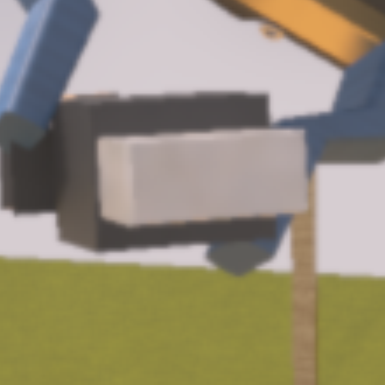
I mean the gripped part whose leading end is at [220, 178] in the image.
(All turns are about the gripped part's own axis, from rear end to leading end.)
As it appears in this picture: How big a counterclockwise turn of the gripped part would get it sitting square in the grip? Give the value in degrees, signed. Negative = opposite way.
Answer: -32
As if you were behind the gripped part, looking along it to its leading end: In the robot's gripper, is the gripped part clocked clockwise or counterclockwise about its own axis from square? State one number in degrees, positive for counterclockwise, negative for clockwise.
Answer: -32
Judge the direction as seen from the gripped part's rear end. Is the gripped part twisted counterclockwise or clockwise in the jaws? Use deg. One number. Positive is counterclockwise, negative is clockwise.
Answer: -32
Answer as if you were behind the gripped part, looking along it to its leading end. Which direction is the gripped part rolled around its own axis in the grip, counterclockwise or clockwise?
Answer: clockwise
